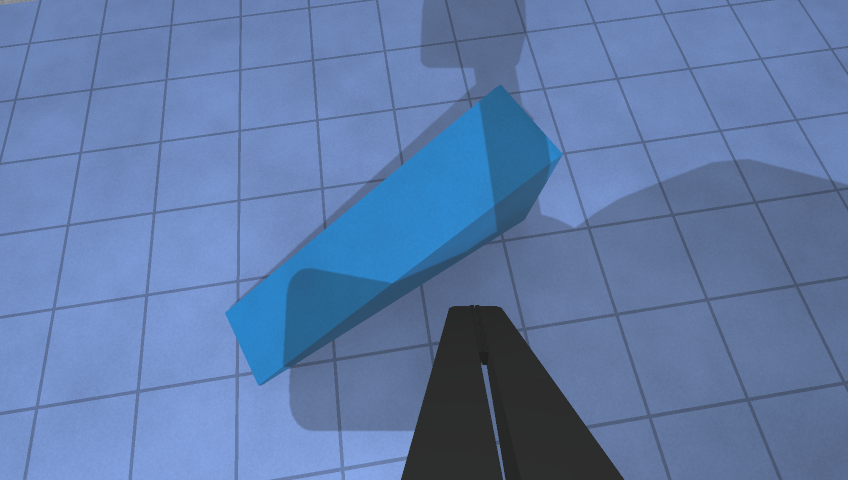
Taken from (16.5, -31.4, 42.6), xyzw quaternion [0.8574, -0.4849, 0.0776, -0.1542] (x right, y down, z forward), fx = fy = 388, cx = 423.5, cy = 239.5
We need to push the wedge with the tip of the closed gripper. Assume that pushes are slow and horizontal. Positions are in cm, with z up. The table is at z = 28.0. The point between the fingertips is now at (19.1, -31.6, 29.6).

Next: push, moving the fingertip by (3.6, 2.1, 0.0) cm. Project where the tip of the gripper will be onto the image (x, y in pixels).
(471, 198)

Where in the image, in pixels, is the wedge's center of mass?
(417, 227)

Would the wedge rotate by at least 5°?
Yes
